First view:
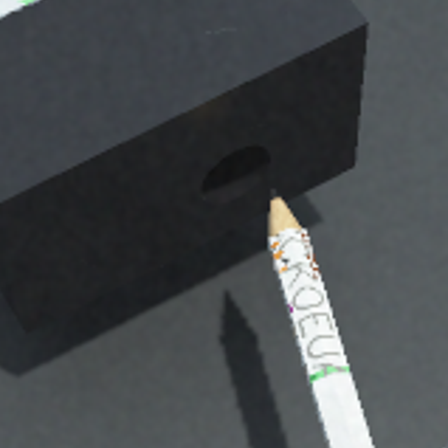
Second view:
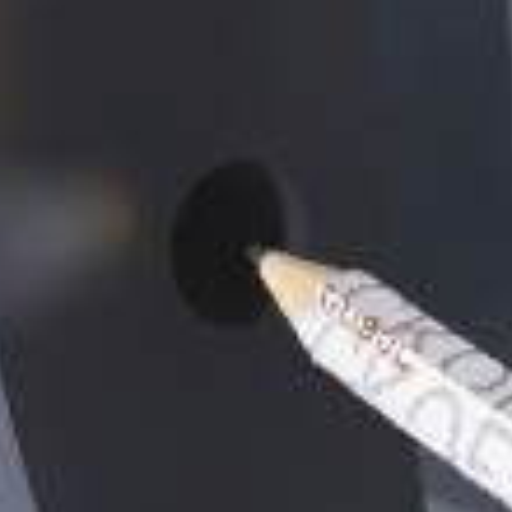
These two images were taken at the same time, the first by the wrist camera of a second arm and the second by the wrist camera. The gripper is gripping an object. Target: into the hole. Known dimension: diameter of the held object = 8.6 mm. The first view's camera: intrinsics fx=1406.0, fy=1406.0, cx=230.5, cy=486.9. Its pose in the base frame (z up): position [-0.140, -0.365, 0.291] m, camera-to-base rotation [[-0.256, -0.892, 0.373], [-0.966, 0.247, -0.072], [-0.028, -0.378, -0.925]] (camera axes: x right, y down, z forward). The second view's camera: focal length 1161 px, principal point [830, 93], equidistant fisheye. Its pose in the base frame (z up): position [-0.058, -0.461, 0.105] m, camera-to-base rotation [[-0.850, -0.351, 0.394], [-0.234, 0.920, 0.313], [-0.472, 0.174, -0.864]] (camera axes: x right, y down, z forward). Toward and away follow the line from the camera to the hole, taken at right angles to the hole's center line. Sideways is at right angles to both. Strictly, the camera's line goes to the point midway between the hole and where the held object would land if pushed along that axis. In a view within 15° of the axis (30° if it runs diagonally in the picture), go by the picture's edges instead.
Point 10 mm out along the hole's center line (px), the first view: [260, 210]
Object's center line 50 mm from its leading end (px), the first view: [338, 409]
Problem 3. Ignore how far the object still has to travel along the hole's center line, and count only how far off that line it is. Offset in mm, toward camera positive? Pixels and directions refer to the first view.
3.8 mm
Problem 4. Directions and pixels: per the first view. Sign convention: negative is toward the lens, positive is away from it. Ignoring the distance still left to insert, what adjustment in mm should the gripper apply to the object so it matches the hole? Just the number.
3.8
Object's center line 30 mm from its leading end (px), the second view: [493, 426]
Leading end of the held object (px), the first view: [272, 189]
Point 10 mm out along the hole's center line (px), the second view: [300, 265]
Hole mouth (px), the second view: [241, 245]
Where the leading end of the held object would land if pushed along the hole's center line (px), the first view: [247, 154]
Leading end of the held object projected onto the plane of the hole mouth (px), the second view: [195, 228]
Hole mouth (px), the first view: [235, 175]
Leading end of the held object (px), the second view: [251, 249]
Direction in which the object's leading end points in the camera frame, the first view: [-0.24, -0.90, 0.36]
